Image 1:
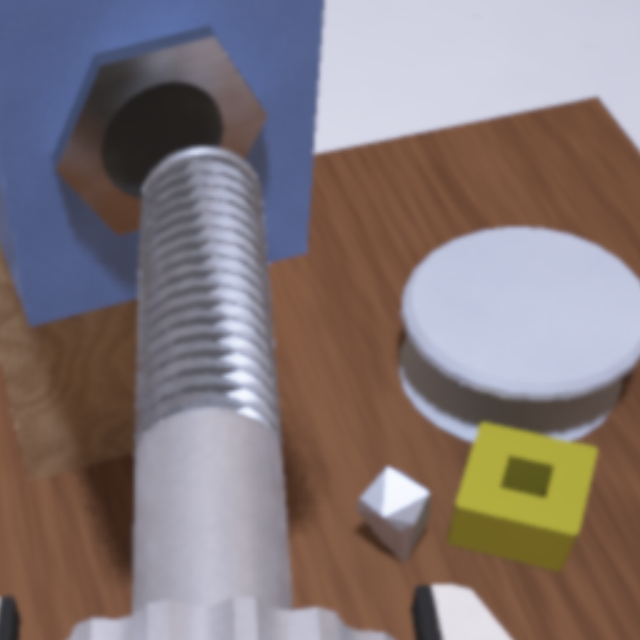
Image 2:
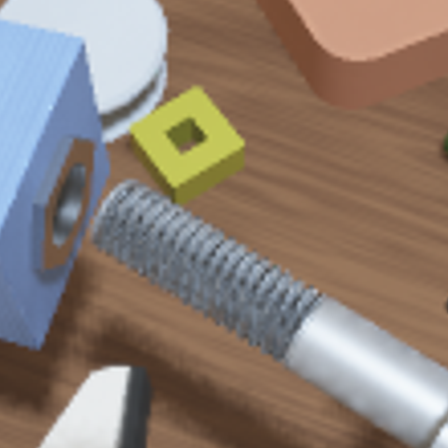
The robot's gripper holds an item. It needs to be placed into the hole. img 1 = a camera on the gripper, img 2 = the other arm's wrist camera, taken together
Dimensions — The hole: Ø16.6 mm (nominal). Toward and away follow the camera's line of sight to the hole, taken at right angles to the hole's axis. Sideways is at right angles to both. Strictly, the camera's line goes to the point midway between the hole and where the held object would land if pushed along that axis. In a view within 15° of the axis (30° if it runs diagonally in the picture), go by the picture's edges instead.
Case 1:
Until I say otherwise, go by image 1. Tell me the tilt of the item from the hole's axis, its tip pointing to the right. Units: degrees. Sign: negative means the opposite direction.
16
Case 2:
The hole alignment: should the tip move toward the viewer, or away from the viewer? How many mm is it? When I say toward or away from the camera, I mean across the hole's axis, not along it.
4 mm toward
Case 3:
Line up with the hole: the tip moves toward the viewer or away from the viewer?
toward
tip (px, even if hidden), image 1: (201, 198)
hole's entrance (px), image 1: (162, 143)
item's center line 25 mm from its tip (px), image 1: (204, 331)
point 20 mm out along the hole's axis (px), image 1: (212, 236)
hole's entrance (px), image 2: (69, 204)
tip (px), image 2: (113, 211)
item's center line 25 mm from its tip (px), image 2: (219, 277)
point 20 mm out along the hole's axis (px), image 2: (168, 230)
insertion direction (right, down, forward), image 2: [-0.96, -0.28, 0.07]
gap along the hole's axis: 8 mm
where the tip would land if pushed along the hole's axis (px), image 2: (76, 201)
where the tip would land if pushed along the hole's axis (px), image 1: (182, 163)
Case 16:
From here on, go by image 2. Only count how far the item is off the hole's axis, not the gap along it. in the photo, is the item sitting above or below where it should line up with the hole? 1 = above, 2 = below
1
